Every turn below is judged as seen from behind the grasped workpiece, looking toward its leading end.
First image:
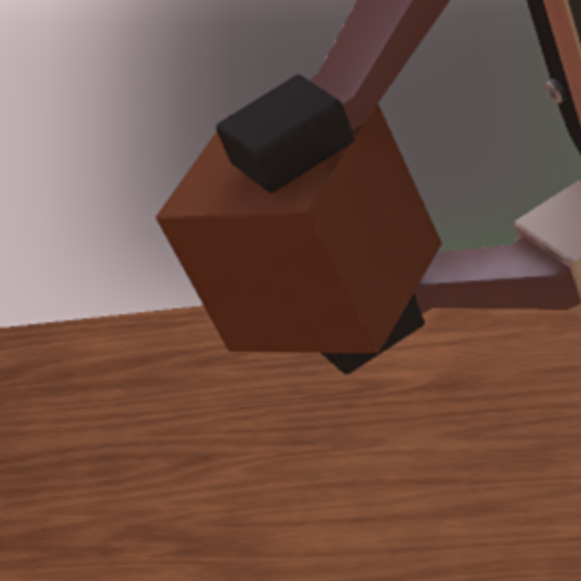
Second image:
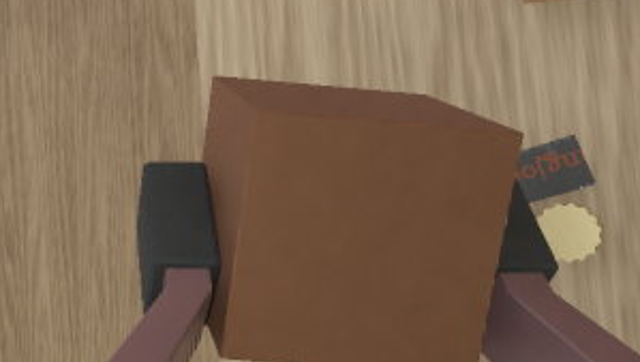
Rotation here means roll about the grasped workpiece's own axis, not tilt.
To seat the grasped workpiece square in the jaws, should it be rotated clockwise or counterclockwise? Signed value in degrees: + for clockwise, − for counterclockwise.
-5
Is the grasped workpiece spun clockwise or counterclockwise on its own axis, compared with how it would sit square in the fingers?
clockwise
